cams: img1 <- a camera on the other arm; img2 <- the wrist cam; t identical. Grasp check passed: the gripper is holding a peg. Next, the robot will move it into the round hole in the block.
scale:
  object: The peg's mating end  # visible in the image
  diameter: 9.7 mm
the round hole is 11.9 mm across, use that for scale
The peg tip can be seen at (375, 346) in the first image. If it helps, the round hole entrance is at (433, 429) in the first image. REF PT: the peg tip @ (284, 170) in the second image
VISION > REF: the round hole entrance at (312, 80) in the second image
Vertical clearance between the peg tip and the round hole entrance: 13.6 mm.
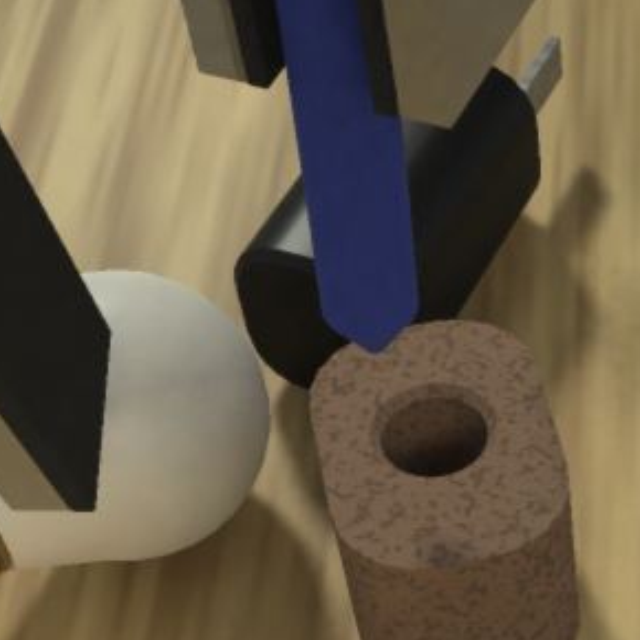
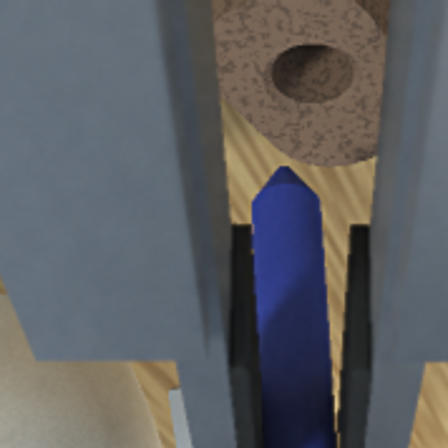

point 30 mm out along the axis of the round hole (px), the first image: (399, 217)
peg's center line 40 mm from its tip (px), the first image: (335, 17)
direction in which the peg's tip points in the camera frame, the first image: [-0.02, 0.58, 0.81]
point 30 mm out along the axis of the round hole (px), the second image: (313, 262)
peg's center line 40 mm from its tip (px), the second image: (299, 427)
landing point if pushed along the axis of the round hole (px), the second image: (284, 91)
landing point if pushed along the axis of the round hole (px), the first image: (391, 435)
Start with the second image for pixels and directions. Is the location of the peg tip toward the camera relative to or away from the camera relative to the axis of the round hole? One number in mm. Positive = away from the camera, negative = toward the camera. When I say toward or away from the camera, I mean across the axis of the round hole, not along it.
2.3
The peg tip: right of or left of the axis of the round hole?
left
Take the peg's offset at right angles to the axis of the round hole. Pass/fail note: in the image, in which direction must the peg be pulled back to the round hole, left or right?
Right
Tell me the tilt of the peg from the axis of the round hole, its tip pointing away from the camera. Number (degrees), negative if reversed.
0
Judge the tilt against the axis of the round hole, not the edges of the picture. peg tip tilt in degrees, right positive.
-3
